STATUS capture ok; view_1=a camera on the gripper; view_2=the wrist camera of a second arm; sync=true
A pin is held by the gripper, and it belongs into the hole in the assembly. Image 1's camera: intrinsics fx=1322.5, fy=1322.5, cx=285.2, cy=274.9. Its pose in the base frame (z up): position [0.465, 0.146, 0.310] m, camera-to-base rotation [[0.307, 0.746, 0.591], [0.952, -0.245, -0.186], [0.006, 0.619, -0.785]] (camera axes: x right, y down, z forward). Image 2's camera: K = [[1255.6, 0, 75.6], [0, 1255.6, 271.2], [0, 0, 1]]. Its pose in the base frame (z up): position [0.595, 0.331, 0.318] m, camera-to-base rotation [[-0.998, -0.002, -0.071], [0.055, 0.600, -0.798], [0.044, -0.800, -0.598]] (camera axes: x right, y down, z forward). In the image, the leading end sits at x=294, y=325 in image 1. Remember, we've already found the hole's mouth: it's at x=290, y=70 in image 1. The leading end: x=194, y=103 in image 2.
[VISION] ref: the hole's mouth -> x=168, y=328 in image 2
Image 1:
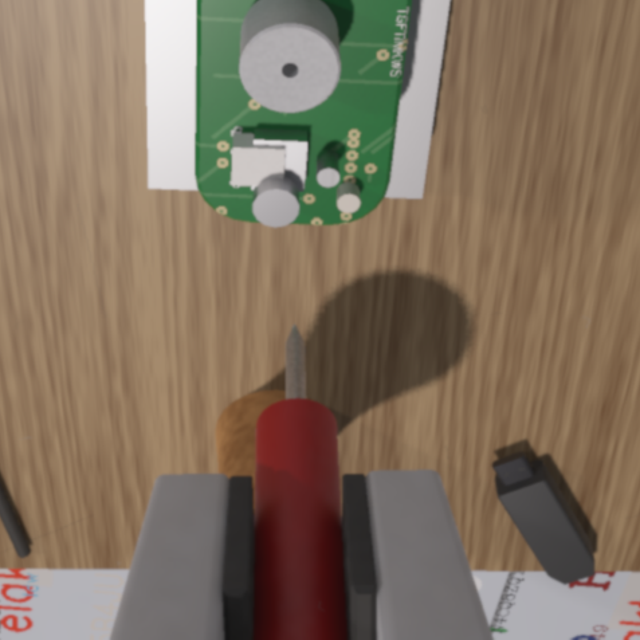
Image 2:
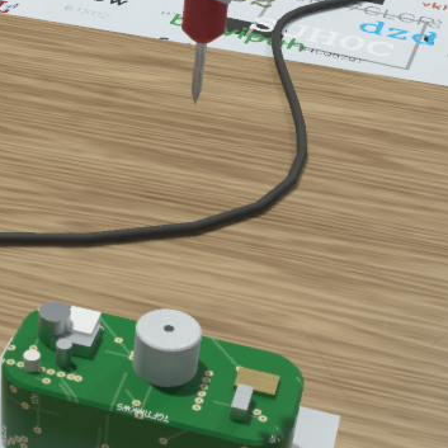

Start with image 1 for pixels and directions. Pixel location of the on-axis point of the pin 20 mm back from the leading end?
x=297, y=457
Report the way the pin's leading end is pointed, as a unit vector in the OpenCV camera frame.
[-0.01, -0.62, 0.79]
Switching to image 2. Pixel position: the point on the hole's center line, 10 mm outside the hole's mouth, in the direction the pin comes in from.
x=173, y=292
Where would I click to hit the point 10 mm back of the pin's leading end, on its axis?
x=200, y=56
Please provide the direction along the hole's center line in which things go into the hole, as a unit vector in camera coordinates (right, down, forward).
[-0.04, 0.80, 0.60]
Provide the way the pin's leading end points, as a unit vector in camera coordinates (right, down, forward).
[-0.04, 0.80, 0.60]
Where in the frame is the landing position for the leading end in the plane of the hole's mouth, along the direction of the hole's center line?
x=169, y=328
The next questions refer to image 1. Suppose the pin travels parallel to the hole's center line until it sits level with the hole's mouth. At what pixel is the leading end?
x=290, y=70
